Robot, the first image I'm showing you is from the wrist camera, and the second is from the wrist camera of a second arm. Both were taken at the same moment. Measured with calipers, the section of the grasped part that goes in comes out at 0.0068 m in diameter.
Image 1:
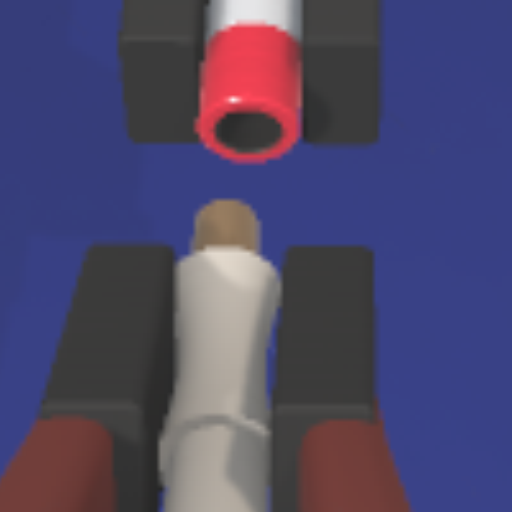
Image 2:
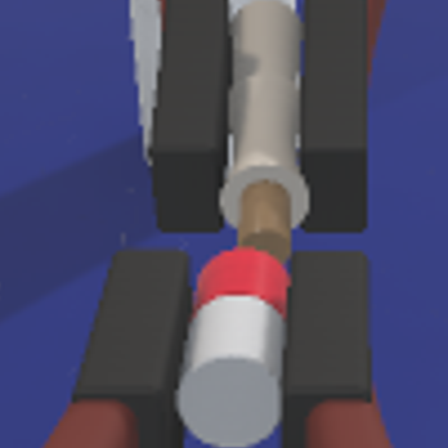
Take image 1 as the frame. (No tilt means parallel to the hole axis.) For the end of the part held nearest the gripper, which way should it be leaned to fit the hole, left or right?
left
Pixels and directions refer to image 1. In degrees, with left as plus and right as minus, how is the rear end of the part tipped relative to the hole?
-2°
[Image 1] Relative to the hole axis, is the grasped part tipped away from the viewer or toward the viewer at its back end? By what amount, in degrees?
Toward, 12 degrees
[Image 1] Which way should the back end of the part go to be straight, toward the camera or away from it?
Away from the camera, by 12°.
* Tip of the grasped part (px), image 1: [226, 222]
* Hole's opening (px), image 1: [248, 131]
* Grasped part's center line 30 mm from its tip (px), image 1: [218, 446]
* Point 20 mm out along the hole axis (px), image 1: [238, 286]
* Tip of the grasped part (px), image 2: [264, 250]
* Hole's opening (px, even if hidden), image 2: [244, 290]
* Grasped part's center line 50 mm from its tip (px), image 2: [266, 39]
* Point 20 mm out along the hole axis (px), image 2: [253, 214]
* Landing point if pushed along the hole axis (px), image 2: [259, 296]
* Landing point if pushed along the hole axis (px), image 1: [232, 136]
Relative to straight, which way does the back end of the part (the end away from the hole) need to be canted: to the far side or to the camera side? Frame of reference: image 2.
Far side
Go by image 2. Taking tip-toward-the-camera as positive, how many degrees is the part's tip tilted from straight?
-11 degrees
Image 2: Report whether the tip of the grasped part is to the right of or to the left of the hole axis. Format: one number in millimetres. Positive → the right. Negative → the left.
1.9
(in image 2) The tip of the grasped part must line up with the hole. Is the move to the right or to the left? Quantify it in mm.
Left, 1.9 mm
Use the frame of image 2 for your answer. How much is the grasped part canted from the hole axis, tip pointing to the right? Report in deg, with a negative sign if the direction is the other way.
4
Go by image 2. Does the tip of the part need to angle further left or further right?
Further left
